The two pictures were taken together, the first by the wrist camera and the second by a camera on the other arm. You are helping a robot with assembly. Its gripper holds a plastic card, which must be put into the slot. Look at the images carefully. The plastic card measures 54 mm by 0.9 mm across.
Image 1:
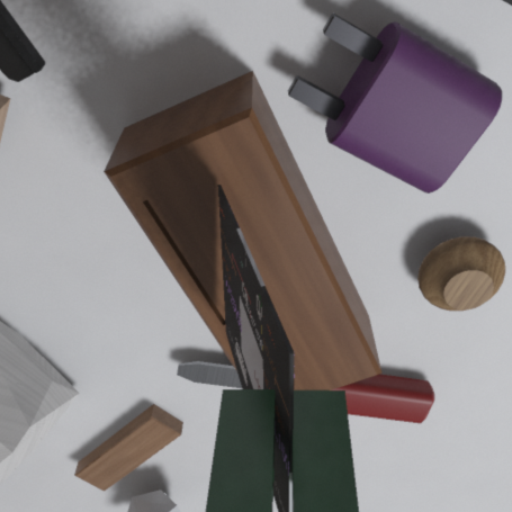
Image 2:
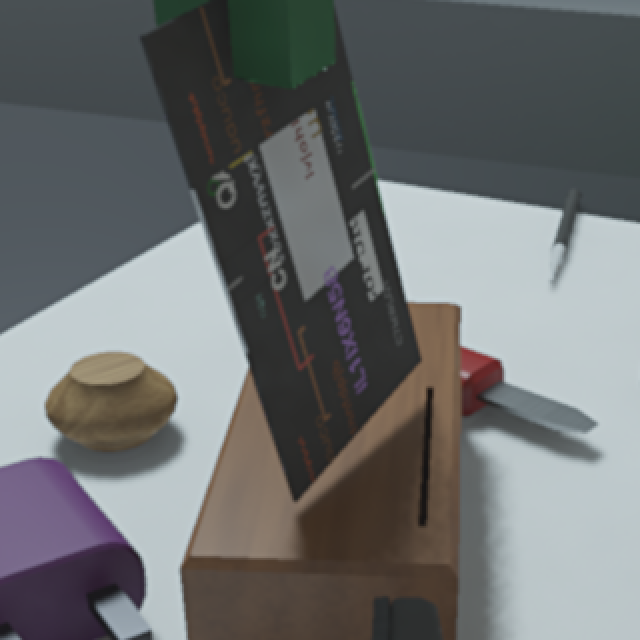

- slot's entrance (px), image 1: (187, 267)
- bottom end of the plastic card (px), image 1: (223, 262)
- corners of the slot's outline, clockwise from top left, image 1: (143, 203), (148, 201), (226, 322), (222, 324)
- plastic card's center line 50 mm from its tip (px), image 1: (255, 355)
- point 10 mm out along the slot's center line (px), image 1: (184, 285)
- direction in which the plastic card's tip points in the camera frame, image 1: [-0.26, -0.44, 0.86]
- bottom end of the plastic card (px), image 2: (363, 426)
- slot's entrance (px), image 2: (426, 450)
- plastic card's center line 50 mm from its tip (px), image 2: (296, 192)
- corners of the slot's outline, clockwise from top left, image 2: (426, 388), (434, 388), (427, 525), (417, 524)
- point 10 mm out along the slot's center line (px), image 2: (427, 407)
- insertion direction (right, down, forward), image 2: [-0.01, 0.85, 0.52]
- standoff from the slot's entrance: 4.6 mm
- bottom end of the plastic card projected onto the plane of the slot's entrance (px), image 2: (363, 446)
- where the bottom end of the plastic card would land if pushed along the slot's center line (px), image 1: (224, 255)

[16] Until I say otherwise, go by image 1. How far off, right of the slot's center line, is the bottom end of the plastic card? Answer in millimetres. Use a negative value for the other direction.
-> 11.3

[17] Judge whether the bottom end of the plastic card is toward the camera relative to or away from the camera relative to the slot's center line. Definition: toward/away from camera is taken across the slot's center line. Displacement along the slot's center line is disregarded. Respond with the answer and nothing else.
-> toward

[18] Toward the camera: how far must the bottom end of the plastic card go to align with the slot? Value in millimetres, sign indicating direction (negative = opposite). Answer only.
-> -6.5

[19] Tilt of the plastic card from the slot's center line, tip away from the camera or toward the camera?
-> away

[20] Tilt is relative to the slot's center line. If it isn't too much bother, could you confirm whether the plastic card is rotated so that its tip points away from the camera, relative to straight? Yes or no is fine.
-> Yes

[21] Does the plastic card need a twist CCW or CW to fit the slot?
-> It needs a 24° twist CCW.

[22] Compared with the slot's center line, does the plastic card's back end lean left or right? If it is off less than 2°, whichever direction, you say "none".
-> right

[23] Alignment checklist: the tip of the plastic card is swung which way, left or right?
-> left
